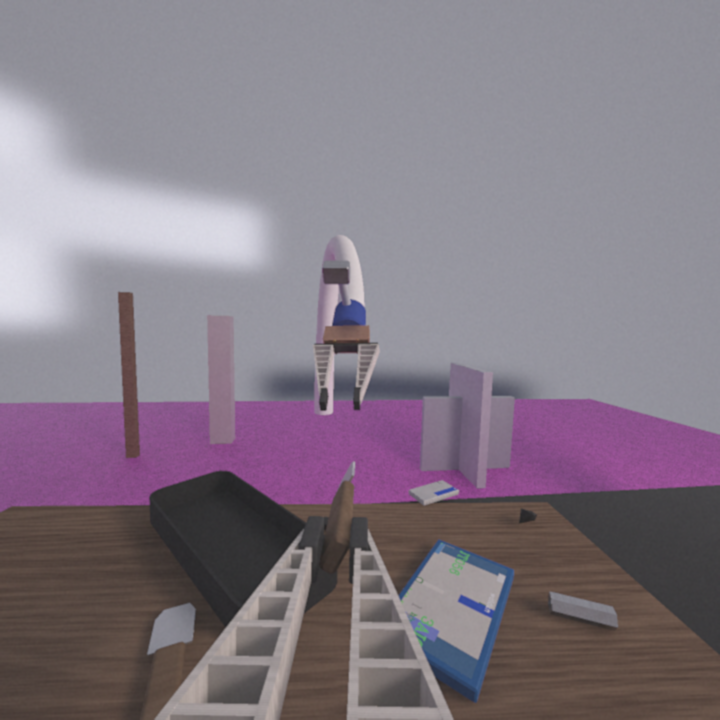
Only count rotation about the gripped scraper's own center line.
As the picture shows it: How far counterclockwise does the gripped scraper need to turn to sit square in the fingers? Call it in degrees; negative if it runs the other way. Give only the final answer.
27
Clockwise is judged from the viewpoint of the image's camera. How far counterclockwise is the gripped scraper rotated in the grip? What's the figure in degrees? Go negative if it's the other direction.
-27
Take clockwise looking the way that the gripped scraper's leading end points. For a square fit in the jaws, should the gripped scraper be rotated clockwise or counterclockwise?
Counterclockwise
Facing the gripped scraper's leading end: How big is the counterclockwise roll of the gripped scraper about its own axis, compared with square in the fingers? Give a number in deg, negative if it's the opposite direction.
27
